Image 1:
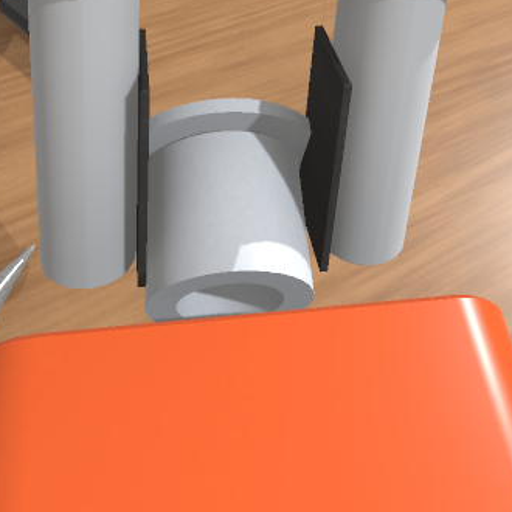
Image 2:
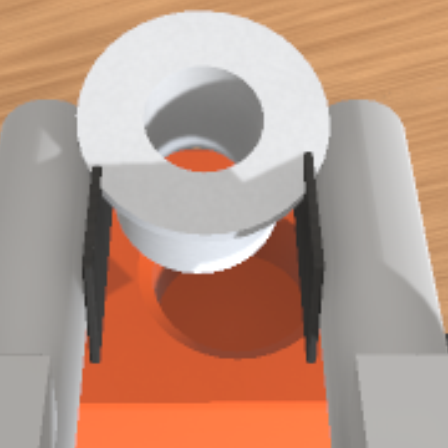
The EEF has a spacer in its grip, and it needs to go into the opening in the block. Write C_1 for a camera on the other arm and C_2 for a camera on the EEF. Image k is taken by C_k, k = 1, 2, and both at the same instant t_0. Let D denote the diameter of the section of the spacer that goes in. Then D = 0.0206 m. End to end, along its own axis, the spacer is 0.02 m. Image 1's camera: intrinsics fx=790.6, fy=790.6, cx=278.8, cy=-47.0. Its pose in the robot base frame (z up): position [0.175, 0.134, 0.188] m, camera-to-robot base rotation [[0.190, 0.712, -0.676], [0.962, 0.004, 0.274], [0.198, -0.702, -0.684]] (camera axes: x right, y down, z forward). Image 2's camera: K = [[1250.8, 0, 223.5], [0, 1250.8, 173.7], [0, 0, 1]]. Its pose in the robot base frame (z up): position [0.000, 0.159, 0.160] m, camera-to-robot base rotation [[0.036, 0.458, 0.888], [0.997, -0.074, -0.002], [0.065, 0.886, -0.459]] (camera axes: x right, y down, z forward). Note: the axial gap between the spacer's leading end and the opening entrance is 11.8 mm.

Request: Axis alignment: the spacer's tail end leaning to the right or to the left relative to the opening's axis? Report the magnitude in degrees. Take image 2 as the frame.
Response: 2.5° right

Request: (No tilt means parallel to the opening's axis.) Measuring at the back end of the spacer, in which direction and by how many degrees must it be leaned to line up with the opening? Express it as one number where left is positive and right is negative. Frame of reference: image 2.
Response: +2.5°

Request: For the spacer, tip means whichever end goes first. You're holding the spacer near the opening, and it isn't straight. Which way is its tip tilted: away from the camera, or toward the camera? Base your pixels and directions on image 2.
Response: away

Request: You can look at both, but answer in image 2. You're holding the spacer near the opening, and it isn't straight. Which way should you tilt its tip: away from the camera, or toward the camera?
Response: toward

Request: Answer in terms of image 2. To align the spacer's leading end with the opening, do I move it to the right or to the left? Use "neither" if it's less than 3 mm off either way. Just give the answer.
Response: Right

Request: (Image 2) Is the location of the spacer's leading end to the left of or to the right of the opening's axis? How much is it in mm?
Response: 5.2 mm left

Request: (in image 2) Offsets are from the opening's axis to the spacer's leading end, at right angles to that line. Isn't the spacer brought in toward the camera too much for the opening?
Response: No

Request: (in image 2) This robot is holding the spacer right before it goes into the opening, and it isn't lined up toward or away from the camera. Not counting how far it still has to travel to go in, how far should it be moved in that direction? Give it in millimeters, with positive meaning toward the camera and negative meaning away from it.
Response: +3.8 mm
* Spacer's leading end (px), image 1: [230, 303]
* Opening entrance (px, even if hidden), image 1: [291, 388]
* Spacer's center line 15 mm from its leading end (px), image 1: [224, 189]
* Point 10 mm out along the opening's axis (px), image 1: [277, 299]
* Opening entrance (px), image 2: [236, 268]
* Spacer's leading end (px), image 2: [197, 195]
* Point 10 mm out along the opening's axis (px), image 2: [238, 230]
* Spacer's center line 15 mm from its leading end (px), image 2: [201, 140]
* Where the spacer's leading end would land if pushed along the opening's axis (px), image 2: [197, 242]
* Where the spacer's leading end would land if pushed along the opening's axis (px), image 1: [241, 408]

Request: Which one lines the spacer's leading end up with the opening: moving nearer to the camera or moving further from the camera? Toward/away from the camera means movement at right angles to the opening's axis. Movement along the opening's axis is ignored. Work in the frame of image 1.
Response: Nearer

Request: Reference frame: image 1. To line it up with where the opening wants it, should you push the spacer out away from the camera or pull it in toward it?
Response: Pull in

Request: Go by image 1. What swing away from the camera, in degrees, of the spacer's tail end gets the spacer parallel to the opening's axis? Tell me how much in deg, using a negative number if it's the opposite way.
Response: 6.2

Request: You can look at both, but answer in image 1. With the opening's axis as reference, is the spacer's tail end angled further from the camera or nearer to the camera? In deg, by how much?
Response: 6.2° nearer
